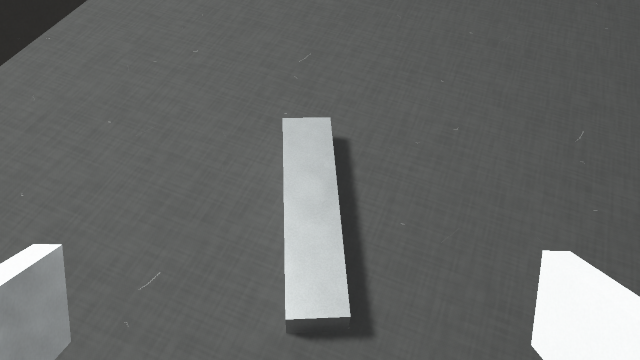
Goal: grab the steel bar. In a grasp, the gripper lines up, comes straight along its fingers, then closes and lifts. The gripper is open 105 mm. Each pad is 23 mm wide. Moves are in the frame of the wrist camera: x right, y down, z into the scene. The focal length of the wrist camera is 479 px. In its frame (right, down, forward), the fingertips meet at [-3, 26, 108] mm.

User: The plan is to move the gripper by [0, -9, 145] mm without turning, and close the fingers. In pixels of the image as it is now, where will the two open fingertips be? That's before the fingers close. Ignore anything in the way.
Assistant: [213, 211] and [412, 214]

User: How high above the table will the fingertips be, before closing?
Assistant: 18 mm

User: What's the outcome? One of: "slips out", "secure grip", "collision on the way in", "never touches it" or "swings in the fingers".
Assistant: secure grip
